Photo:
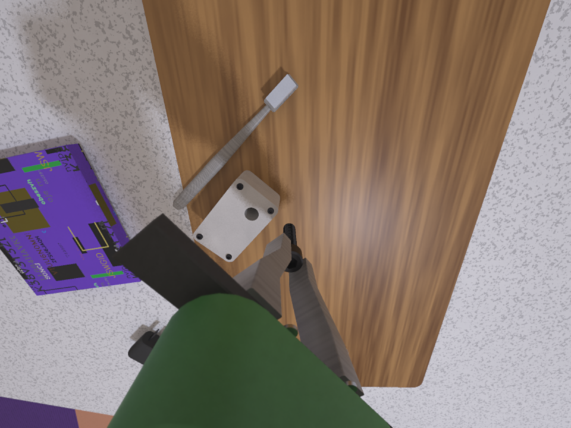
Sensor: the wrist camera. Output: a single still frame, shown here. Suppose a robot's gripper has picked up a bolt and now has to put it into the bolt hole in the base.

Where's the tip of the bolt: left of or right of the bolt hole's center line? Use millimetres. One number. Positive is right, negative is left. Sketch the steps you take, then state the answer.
Leading end at (289, 228), bolt hole at (251, 214)
Gap along the axis ≈ 0.3 mm
Pushed straight in, it lands at (289, 228)
Its miss has a component of 39.7 px right
Scale that way ≈ 1.27 px/mm
Offset = 39.7 / 1.27 = 31.3 mm
Answer: 31.3

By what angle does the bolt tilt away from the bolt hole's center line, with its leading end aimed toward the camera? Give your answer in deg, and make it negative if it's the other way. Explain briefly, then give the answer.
If it were straight, the bolt would be seen about 27° from end-on
It's seen about 26° from end-on
Its tail end leans 27 - 26 = 1° toward the camera, so its leading end points away from the camera
Answer: -1

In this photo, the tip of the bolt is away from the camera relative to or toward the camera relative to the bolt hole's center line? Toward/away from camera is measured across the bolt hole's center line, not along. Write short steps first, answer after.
Leading end at (289, 228), bolt hole at (251, 214)
Gap along the axis ≈ 0.3 mm
Pushed straight in, it lands at (289, 228)
Its miss has a component of 5.8 px away from the camera
Scale that way ≈ 1.14 px/mm
Offset = 5.8 / 1.14 = 5.1 mm
Answer: Away

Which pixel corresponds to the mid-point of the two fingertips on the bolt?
(289, 255)

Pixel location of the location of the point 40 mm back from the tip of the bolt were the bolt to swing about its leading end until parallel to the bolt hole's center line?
(288, 256)

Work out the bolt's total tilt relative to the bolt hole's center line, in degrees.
2°
